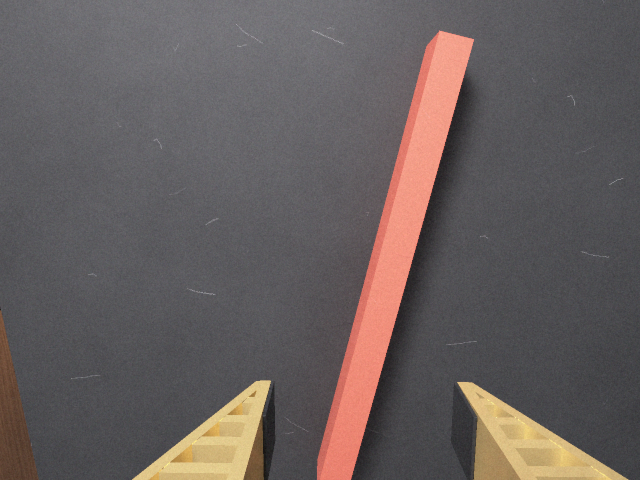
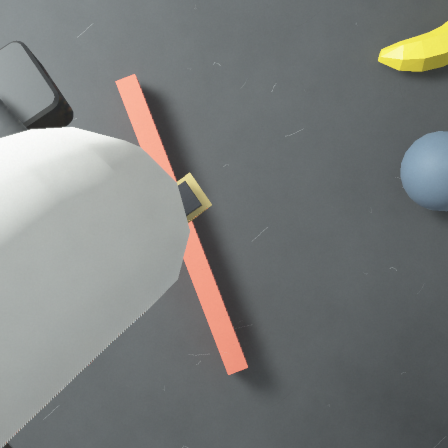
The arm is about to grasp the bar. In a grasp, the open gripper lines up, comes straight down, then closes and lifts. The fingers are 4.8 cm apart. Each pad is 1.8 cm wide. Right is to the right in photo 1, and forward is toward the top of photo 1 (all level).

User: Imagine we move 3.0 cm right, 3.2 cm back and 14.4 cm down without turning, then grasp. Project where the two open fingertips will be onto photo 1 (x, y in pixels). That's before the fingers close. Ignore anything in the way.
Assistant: (354, 332) and (436, 332)

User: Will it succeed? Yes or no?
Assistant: No

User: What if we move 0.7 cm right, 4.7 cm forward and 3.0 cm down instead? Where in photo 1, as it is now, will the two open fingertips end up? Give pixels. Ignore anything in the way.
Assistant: (304, 226) and (455, 226)
